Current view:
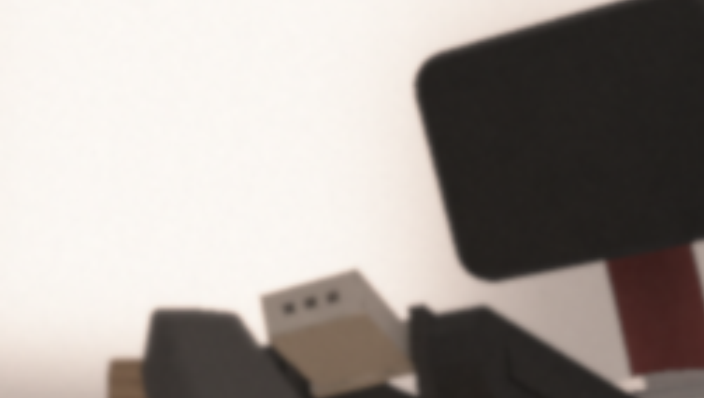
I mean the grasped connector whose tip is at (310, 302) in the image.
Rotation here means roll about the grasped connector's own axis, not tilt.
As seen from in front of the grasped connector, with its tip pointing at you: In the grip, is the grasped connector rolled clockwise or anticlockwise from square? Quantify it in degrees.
anticlockwise, 7 deg

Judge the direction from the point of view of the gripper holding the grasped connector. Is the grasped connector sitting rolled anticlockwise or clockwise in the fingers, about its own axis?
clockwise
